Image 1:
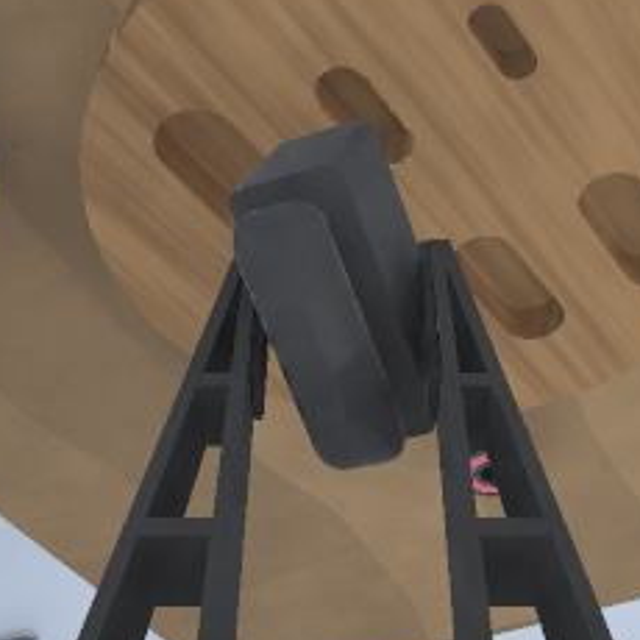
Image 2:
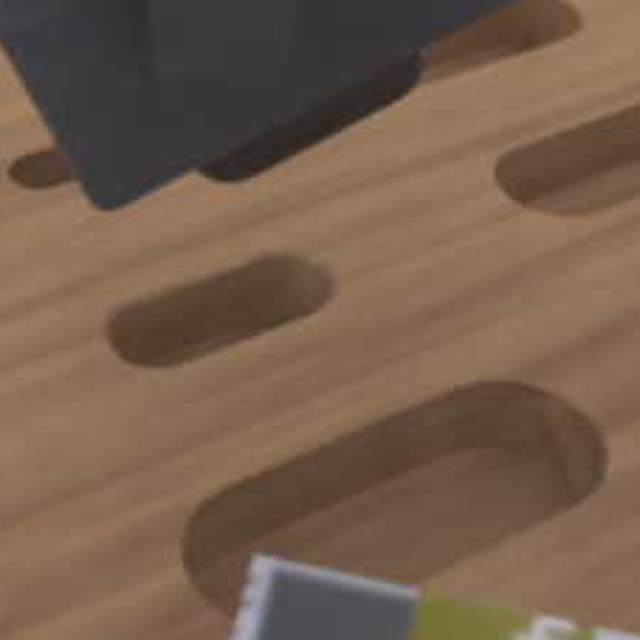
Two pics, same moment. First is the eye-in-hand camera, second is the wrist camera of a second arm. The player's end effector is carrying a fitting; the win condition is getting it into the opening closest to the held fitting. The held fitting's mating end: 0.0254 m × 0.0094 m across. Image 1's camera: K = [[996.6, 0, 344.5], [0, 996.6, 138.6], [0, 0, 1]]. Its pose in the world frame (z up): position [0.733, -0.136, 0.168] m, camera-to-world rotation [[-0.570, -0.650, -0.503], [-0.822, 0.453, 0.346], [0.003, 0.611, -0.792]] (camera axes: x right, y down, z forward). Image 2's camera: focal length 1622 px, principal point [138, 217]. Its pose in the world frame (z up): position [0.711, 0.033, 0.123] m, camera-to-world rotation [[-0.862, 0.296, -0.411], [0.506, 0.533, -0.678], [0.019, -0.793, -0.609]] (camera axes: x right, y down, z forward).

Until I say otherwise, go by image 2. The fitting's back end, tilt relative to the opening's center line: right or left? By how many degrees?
19° left
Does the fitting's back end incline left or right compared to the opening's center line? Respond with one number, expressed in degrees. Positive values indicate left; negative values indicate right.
19
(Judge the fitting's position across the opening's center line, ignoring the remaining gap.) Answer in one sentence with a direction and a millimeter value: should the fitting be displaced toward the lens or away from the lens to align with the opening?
It should be displaced 2.0 mm toward the lens.
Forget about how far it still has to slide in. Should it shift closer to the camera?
Yes
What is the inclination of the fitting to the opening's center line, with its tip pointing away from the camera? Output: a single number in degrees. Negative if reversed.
15
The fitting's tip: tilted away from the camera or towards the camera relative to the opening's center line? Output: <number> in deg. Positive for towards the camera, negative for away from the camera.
-15
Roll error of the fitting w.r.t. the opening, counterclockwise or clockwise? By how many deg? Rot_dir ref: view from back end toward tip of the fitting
12° clockwise
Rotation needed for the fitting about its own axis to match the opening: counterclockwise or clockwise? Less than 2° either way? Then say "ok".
Counterclockwise
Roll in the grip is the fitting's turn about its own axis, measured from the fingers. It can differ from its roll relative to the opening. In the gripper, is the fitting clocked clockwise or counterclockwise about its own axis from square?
Counterclockwise
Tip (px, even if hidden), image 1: [376, 230]
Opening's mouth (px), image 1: [364, 119]
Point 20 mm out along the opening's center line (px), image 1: [366, 186]
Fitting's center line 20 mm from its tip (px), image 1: [352, 278]
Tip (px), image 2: [308, 111]
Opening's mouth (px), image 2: [222, 306]
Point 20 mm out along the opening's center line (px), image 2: [232, 151]
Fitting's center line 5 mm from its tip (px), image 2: [294, 76]
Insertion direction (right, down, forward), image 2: [-0.02, 0.79, 0.61]
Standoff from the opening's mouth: 24.1 mm
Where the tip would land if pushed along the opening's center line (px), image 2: [289, 299]
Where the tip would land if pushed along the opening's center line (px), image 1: [373, 148]
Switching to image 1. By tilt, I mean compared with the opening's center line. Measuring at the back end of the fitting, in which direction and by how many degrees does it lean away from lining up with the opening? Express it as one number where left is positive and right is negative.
+12°
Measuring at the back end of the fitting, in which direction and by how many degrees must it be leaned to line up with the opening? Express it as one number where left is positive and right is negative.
-12°
